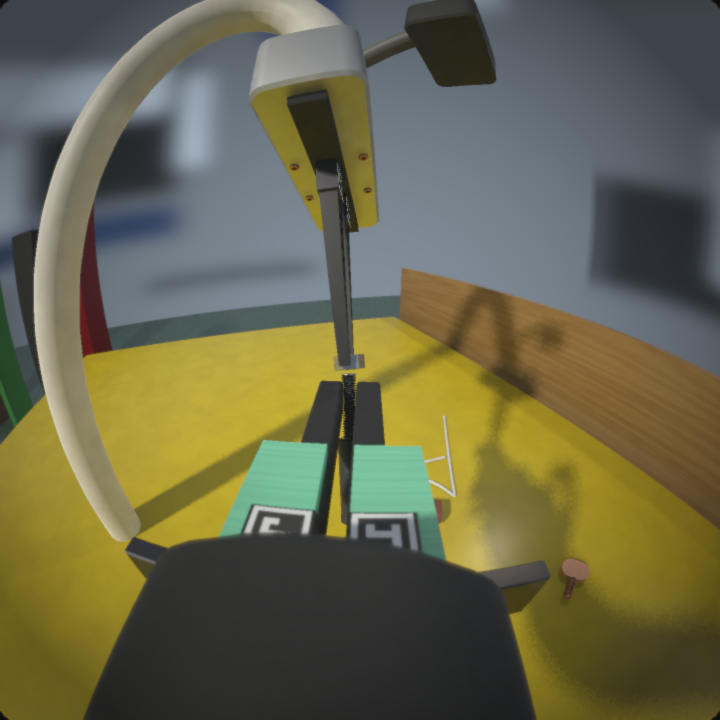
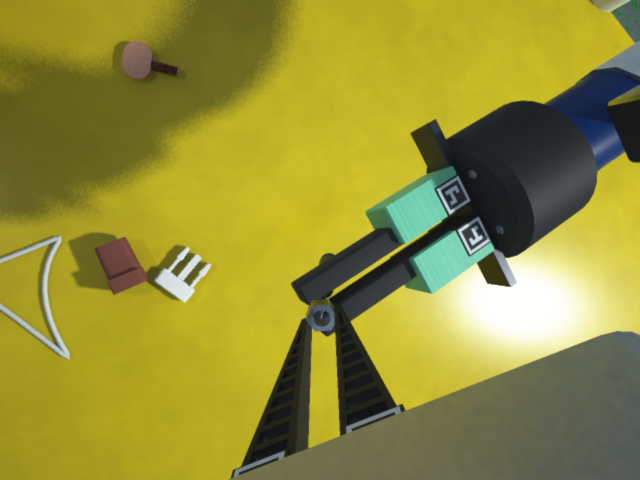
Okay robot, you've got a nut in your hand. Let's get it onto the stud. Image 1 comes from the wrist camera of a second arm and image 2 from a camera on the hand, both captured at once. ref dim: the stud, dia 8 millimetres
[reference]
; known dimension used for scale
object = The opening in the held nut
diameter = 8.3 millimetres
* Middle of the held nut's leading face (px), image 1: (349,369)
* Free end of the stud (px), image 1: (348,374)
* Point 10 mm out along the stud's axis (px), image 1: (347,354)
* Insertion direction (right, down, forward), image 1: [0.04, 0.99, -0.13]
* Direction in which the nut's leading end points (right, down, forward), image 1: [0.08, 1.00, -0.02]
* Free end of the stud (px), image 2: (313,316)
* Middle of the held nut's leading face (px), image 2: (321,311)
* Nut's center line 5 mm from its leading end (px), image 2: (321,316)
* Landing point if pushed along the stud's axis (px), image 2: (322,310)
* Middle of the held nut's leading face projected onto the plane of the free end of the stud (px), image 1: (350,373)
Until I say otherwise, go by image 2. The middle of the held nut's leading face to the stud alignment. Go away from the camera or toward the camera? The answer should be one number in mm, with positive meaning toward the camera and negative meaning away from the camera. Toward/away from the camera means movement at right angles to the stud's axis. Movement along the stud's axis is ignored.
-4.3
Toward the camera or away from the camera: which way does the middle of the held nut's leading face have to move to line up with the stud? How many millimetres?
4.3 mm away
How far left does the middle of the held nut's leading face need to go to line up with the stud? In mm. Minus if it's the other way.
3.1
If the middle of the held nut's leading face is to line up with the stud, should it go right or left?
Left
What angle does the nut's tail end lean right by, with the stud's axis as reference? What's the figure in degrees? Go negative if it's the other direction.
6
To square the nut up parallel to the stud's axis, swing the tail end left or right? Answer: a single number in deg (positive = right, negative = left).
-6
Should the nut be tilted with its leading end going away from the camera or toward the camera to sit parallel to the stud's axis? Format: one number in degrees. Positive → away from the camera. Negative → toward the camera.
-3
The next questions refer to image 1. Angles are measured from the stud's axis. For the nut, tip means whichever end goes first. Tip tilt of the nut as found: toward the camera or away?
As found, the tip is tilted 6° away from the camera.
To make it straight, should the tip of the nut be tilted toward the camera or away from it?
The tip should be tilted 6° toward the camera.
